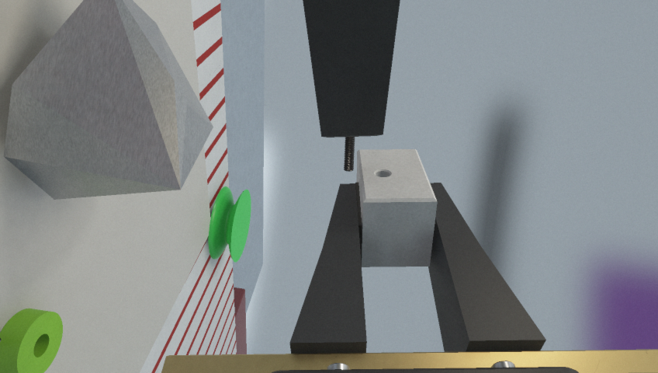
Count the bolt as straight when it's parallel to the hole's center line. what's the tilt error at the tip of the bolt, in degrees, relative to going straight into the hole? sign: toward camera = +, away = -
+7°

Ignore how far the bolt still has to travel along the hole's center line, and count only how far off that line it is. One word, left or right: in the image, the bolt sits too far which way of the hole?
left
